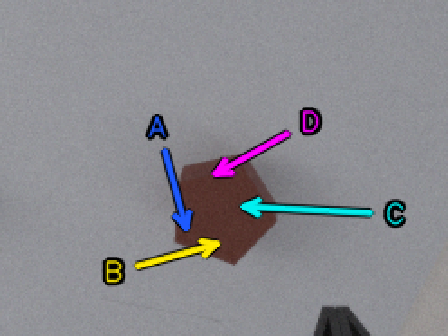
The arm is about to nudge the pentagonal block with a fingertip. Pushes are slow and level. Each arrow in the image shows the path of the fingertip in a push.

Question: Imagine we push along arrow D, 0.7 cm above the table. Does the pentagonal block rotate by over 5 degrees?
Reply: Yes

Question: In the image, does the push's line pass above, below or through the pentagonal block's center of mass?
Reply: Above it

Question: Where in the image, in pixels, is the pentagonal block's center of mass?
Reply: (222, 207)

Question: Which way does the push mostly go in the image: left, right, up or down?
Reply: left

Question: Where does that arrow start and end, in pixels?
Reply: From (287, 133) to (216, 173)
